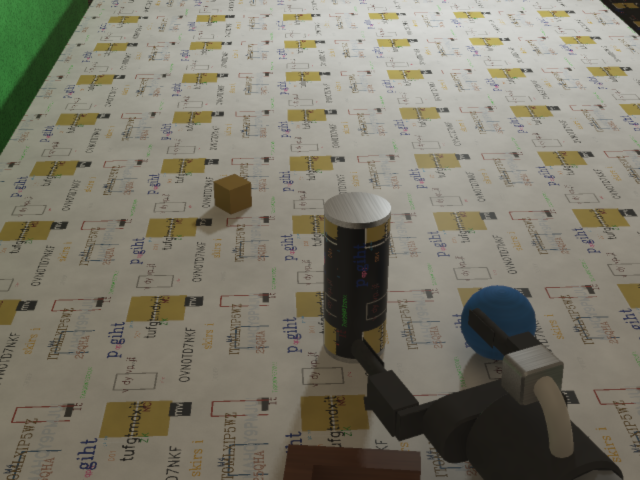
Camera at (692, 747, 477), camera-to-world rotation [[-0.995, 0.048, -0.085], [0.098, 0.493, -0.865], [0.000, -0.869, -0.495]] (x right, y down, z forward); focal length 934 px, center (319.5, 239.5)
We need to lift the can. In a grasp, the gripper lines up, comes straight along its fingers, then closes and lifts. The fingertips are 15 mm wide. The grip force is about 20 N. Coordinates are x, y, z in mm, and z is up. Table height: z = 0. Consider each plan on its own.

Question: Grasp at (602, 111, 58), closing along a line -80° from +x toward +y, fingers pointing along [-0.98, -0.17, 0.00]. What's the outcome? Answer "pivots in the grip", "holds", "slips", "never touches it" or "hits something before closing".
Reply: holds

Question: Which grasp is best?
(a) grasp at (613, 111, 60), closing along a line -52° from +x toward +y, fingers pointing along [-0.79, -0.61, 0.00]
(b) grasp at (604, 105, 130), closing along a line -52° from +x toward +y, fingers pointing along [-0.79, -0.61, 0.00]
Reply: (b)
